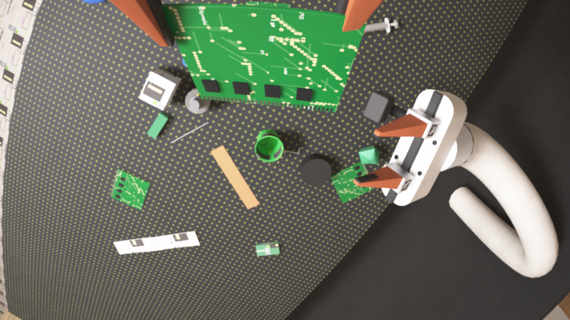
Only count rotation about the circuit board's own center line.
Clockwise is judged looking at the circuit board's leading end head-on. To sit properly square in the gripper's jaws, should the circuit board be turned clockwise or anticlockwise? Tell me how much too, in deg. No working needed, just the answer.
5 deg clockwise
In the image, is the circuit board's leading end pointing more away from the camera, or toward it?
Away
